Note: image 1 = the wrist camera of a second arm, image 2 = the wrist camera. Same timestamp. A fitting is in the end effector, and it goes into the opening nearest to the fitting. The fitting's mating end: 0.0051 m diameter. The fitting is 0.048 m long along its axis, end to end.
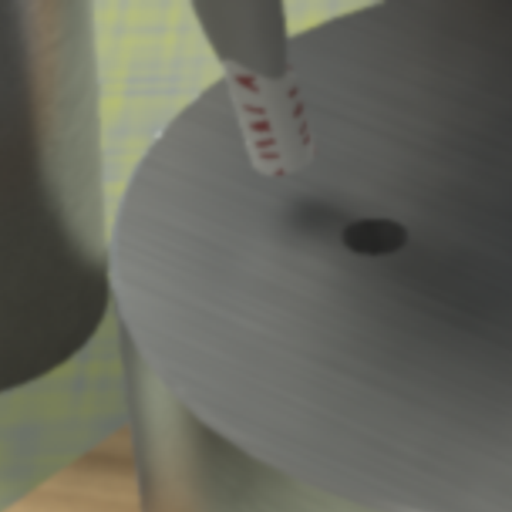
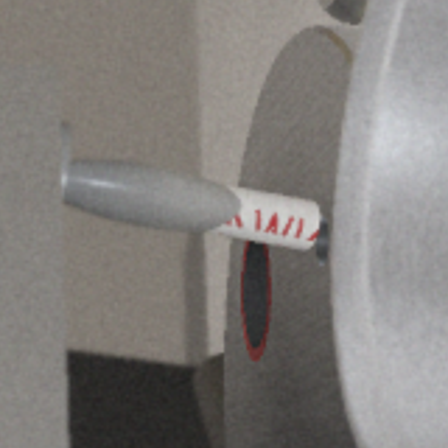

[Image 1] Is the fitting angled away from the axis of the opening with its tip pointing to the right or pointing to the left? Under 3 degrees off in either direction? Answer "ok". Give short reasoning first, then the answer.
Tip at (284, 157)
10 mm back along its center line: (251, 49)
If it were straight, that would be at (274, 46)
The difference has a component of 23.3 px to the left
At about 12.99 px/mm, that's 23.3 / 12.99 = 1.8 mm
Its back end leans asin(1.8 / 10) = 10° that way, so its tip points to the right
=> right

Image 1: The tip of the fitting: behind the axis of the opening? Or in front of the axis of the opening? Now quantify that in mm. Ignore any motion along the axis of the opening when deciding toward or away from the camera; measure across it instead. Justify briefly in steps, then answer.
Image 1: tip at (284, 157), opening at (374, 236)
Image 2: tip at (310, 226), opening at (322, 241)
Let g be the gap along the axis, d the offset away from image 1's camera, and s the offset to the right in image 1
s ≈ -6.6 mm
In image 1 it looks 6.5 mm out along the axis: 0.84 g + 0.54 d + 0.01 s = 6.5
In image 2 it looks 1.2 mm out along the axis: 0.97 g - 0.2 d + 0.15 s = 1.2
Solving: g = 3.6 mm, d = 6.5 mm
=> 6.5 mm behind
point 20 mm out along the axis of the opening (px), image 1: (359, 10)
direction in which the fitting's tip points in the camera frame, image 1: [0.13, 0.69, 0.71]
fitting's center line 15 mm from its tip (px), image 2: (166, 199)
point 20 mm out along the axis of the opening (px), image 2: (136, 235)
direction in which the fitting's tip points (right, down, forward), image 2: [0.98, 0.18, 0.07]
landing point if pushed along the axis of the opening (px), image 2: (346, 227)
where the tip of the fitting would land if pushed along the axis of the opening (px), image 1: (288, 196)
